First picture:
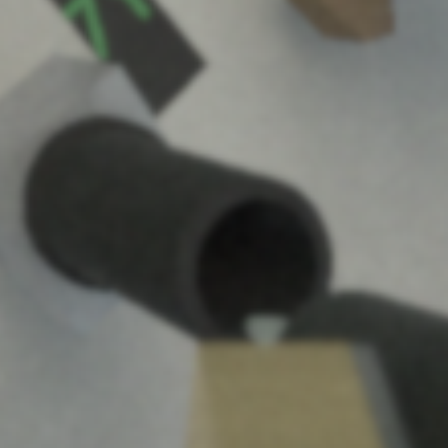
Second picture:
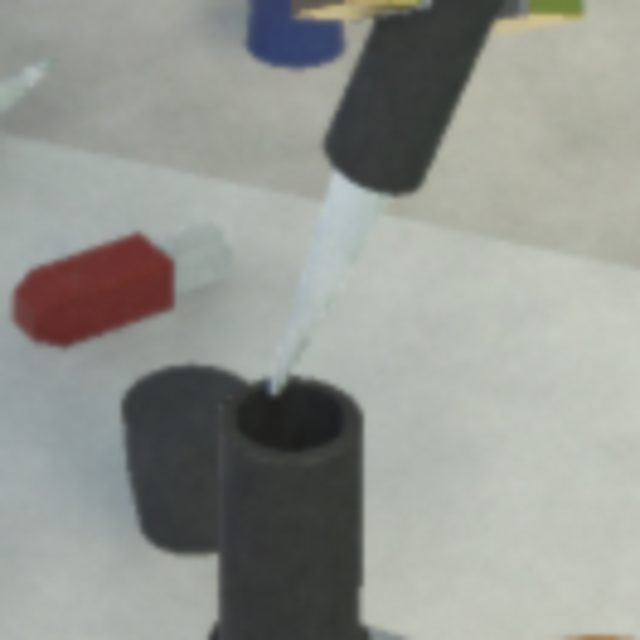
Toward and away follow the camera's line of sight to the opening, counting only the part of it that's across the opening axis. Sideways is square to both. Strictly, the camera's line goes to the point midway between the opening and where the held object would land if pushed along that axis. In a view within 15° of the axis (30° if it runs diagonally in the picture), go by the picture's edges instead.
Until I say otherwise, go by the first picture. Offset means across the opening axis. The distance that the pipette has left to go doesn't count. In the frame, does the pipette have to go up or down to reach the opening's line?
It has to go up in the frame.

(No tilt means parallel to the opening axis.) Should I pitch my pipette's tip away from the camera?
No.

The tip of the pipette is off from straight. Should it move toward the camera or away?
toward

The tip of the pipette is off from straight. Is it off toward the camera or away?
away
